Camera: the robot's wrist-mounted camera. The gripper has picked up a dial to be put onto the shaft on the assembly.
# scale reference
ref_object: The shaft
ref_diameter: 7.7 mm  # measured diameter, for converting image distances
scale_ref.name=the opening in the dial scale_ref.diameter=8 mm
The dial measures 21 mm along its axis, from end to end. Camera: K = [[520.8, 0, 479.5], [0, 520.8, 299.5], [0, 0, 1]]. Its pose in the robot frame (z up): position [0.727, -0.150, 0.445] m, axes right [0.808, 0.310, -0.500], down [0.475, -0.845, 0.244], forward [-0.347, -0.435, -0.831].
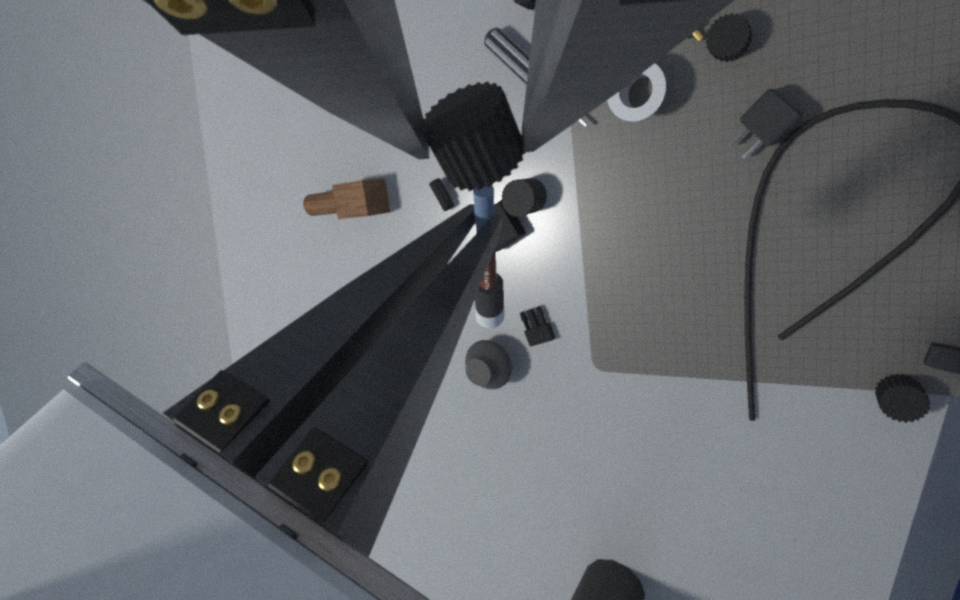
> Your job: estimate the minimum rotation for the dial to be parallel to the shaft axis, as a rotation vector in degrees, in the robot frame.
[-6, 12, -16]
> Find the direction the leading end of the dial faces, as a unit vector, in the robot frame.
[0.34, -0.69, -0.63]
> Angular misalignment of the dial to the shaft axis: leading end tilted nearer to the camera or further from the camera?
Nearer
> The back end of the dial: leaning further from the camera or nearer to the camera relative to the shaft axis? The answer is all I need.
Further
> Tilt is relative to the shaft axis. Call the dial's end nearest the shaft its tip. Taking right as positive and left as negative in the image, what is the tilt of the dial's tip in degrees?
20°
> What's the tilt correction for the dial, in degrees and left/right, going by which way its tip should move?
20° left
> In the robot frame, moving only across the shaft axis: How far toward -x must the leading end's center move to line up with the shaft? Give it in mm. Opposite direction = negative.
1.8
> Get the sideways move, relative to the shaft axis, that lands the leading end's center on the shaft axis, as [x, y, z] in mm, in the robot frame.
[-1.8, 0.1, -0.2]
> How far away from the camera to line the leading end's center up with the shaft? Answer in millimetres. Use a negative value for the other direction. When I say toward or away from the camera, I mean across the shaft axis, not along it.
1.3
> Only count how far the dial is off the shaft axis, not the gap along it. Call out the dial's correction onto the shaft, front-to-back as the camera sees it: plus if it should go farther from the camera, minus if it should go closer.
+1.3 mm
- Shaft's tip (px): (483, 189)
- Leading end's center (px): (486, 162)
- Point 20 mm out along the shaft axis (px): (481, 145)
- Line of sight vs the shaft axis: 45 degrees
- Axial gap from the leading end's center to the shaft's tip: 14.0 mm
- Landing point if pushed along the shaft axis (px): (487, 192)
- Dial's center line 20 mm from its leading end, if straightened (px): (483, 111)
